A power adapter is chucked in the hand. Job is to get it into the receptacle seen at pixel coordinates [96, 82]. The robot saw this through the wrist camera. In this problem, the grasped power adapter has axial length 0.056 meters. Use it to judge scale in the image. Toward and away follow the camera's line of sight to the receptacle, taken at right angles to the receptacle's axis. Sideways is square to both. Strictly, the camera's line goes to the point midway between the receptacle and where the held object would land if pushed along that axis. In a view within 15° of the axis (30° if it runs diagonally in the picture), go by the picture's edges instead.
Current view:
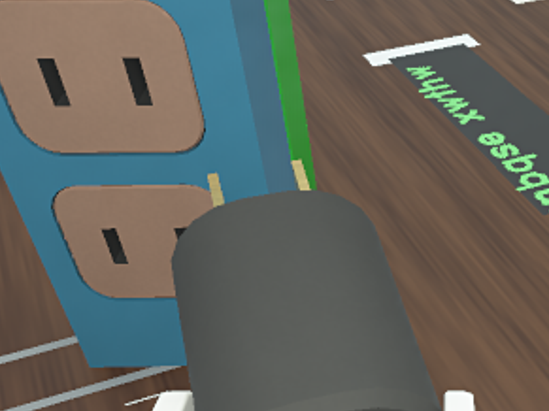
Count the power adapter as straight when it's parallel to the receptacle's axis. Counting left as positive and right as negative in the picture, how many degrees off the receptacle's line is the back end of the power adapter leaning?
-18°
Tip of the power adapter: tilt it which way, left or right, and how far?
18° to the right
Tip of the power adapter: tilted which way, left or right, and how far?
18° to the left
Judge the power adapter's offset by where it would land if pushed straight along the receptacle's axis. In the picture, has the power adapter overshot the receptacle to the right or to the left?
It has overshot to the right.
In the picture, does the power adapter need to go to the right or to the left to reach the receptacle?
It needs to go to the left.
